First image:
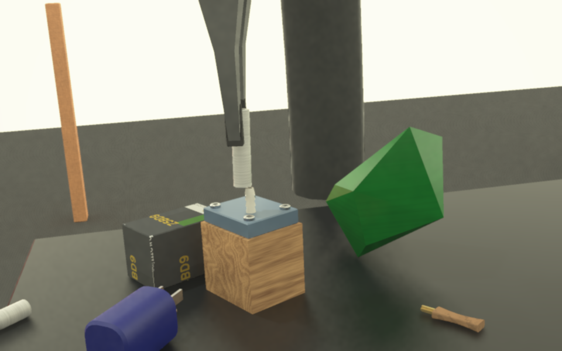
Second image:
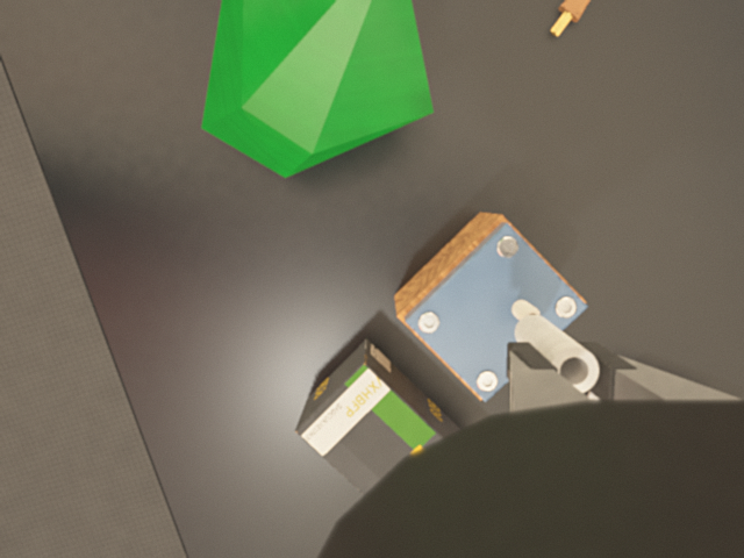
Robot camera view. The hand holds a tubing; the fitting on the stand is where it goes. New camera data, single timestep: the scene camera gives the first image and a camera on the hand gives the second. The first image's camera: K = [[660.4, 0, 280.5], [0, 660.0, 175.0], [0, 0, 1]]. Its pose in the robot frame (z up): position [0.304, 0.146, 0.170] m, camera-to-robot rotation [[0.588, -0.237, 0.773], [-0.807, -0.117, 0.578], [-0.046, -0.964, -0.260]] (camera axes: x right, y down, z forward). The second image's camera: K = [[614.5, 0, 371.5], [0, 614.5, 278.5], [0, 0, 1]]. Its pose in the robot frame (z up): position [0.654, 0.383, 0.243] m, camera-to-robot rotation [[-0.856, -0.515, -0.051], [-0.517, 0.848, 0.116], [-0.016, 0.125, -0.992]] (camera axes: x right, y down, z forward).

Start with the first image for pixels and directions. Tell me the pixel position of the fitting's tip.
[249, 187]
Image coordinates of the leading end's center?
[242, 185]
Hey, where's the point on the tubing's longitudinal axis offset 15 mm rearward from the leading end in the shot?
[241, 161]
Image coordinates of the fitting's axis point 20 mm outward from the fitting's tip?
[247, 155]
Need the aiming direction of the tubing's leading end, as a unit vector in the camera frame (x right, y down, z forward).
[0.02, 0.97, 0.22]
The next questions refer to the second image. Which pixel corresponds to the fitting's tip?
[532, 318]
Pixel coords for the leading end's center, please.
[532, 332]
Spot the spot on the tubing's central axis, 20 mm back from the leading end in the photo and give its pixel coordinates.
[548, 346]
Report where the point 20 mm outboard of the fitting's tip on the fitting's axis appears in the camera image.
[550, 332]
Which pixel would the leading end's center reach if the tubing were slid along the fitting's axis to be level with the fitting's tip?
[531, 331]
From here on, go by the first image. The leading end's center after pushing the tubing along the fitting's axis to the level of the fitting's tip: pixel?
[242, 188]
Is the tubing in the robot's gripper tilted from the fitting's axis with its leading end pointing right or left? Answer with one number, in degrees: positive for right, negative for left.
-2
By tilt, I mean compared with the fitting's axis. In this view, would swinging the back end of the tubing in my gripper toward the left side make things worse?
No
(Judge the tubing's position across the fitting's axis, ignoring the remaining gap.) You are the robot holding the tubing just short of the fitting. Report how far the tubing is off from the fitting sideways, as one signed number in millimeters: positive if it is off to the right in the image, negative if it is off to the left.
-4 mm
